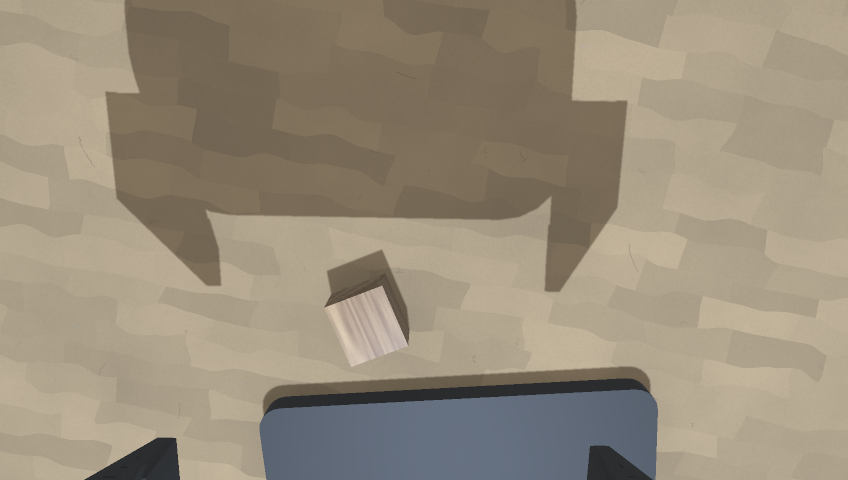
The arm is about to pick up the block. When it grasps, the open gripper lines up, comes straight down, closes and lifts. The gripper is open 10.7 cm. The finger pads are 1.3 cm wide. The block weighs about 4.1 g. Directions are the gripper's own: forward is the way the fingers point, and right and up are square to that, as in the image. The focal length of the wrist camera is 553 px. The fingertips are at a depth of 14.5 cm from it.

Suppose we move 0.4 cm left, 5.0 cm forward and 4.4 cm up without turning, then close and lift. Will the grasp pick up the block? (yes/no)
no
